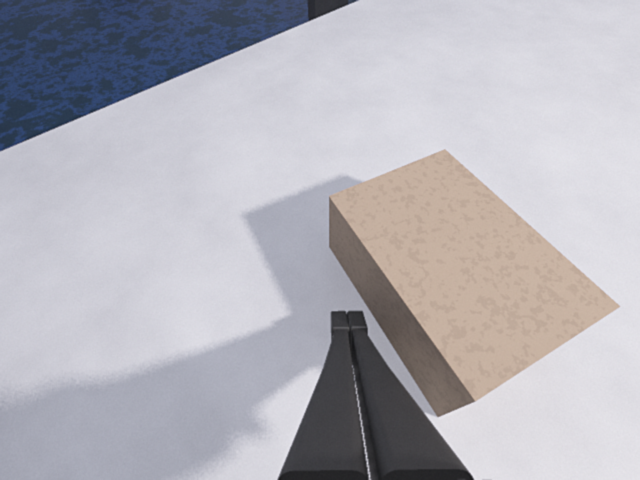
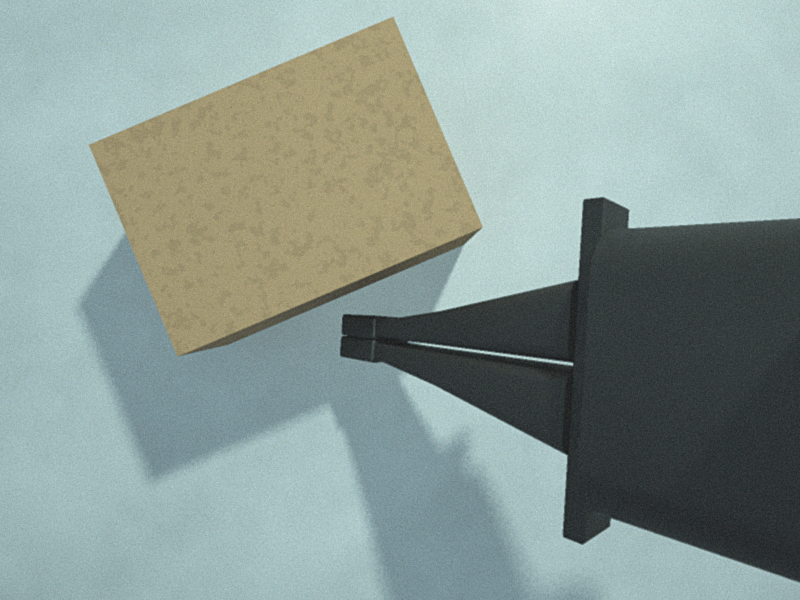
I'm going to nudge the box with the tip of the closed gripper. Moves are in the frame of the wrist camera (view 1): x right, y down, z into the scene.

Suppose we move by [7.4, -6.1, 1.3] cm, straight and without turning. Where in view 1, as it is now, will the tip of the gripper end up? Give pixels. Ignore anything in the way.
[482, 207]

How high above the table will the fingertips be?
2.9 cm

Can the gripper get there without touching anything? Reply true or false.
false
